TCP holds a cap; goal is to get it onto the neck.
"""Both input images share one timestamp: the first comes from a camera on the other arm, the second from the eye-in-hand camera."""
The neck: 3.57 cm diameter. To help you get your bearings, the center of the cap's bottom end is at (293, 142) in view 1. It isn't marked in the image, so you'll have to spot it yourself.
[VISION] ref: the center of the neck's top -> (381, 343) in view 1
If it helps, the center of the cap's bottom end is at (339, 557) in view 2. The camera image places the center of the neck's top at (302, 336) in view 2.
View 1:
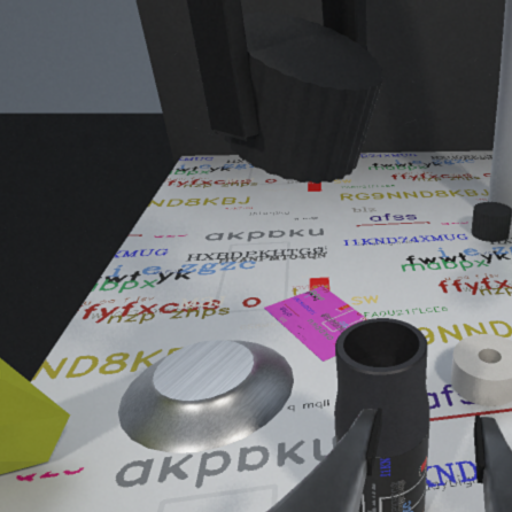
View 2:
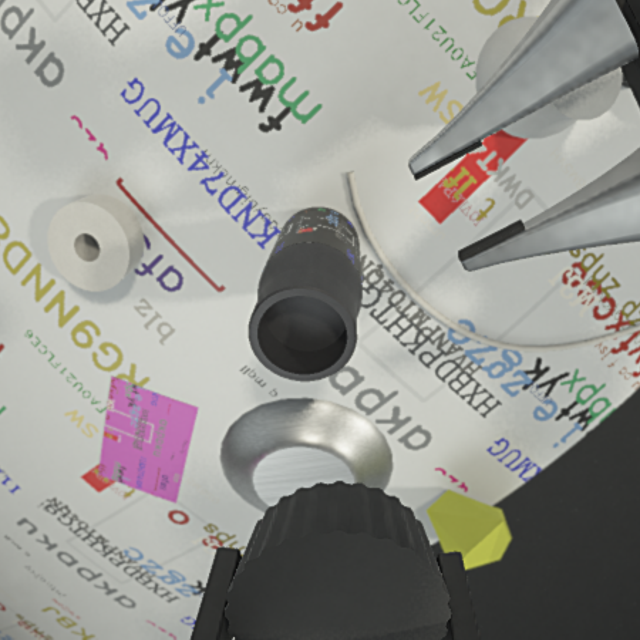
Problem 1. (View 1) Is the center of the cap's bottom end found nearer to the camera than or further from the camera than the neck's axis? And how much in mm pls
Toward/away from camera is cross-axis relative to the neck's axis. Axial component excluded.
further, 4.8 mm
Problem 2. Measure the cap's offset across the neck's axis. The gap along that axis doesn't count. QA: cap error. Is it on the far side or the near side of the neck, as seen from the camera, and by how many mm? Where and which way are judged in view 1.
Far side, 4.8 mm
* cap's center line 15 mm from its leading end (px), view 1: (302, 95)
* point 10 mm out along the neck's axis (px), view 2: (299, 350)
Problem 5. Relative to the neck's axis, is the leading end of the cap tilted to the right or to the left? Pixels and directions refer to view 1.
left
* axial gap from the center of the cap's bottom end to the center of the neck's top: 74.7 mm
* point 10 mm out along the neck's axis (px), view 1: (381, 321)
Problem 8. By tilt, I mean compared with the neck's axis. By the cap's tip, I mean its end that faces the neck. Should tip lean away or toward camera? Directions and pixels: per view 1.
toward
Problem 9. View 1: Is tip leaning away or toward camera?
away
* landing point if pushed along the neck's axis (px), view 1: (313, 340)
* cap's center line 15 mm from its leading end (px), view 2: (338, 588)
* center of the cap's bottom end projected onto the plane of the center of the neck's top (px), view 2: (343, 394)
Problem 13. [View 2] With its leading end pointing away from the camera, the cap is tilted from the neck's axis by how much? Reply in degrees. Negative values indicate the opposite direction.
21.9
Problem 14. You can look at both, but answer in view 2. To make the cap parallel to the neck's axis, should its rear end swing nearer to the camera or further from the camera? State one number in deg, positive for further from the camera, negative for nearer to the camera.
21.9
